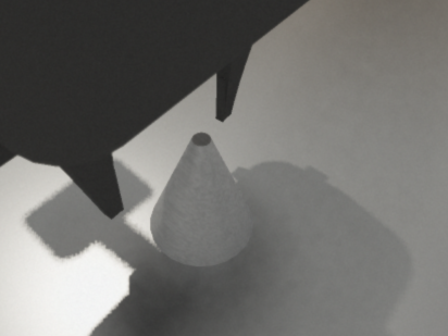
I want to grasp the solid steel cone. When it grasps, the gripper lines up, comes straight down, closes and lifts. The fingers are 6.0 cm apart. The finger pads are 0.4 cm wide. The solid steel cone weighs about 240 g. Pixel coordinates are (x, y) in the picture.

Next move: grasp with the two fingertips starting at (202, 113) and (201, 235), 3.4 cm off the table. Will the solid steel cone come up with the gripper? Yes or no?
Yes
